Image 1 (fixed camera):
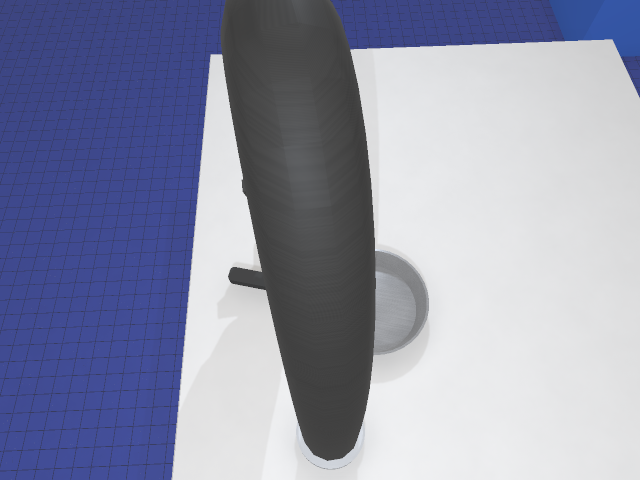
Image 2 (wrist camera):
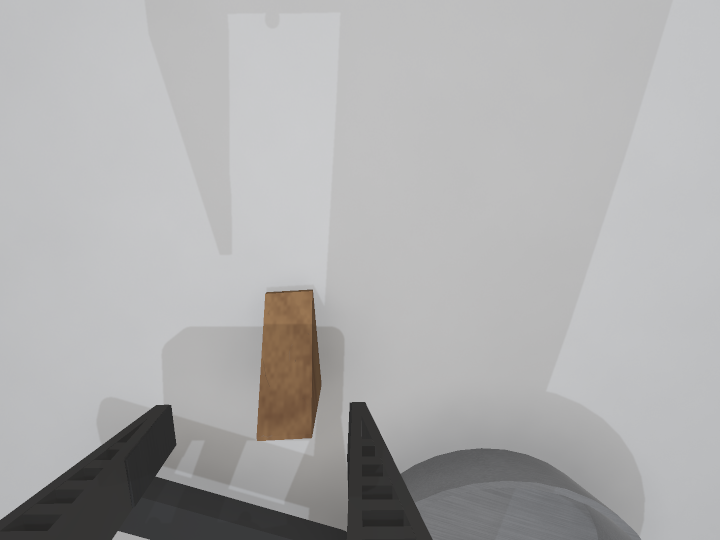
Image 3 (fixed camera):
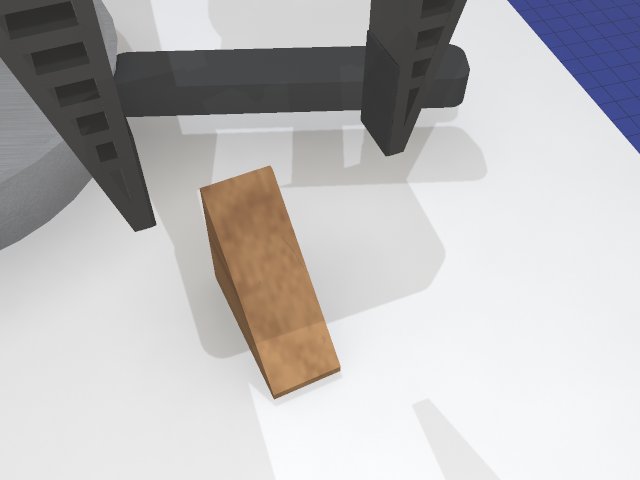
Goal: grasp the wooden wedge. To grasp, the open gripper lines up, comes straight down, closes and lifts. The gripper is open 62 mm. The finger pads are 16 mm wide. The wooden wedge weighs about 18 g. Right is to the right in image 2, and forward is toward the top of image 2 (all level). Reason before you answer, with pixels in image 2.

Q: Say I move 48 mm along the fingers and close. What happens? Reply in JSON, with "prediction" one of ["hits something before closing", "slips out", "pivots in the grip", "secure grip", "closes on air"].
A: Open fingertips: (218, 364) and (352, 362)
Their height above the table: 20 mm
Way in: clear.
The fingers overlap it by 15 mm from their tips.
Width at the pads: 22 mm
Once gripped, the pads press on it head-on.
Weight: about 18 g
Center of mass: (291, 367), 3 mm horizontally from the middle of where it's gripped
The pads can hold that.
Answer: {"prediction": "secure grip"}
